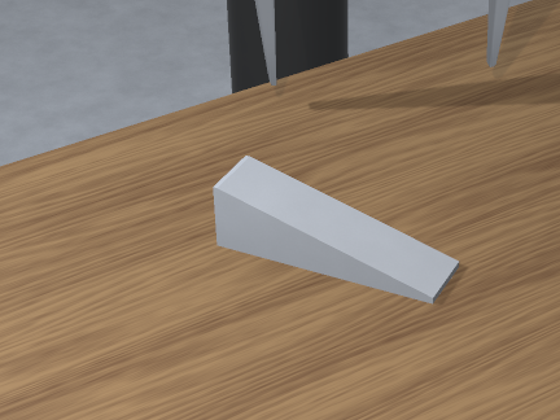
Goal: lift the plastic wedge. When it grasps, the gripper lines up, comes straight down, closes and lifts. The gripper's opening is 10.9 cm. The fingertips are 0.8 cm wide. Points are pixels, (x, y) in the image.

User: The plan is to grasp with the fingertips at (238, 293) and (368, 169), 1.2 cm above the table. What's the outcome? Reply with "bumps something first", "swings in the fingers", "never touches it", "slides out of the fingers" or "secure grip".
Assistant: secure grip
